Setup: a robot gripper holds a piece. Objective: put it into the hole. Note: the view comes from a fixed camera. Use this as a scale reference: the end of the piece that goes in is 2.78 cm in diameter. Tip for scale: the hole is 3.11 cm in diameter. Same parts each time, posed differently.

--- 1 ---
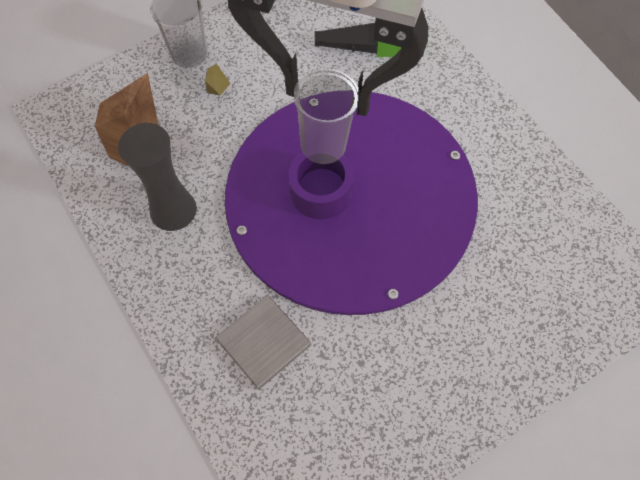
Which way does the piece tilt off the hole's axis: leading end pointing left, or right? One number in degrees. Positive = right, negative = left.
-3

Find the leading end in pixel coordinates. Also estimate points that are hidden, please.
(323, 144)

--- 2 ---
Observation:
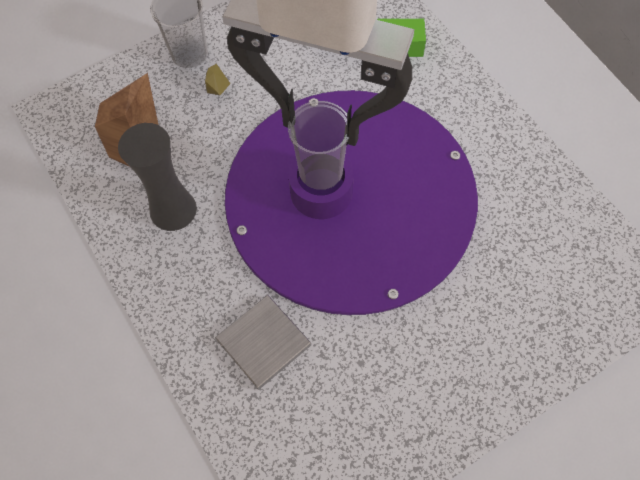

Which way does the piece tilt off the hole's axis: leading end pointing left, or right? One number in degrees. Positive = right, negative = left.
0

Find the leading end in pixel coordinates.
(320, 170)

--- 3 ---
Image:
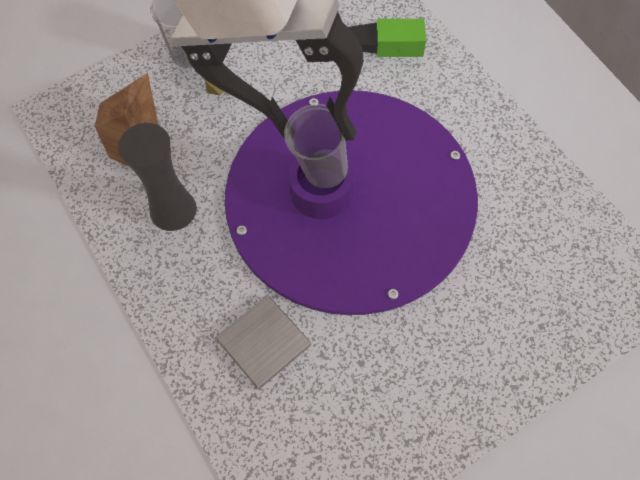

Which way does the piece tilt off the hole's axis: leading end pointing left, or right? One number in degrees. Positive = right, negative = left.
7

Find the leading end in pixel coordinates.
(326, 168)
